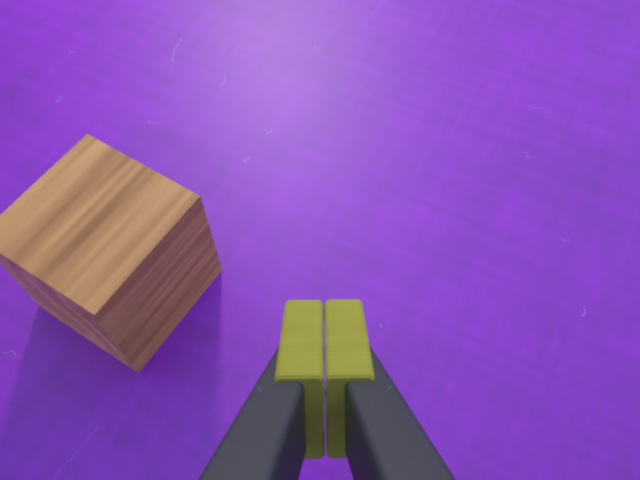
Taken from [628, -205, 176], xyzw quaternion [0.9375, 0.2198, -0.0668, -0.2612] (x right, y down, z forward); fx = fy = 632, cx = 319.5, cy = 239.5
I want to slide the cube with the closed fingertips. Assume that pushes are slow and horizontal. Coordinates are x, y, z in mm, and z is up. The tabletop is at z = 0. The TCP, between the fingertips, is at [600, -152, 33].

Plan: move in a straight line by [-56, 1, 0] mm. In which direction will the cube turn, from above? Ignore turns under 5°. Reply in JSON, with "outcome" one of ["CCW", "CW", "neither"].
{"outcome": "neither"}

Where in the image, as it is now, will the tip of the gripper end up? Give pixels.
[136, 244]

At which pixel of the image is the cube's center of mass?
[113, 255]
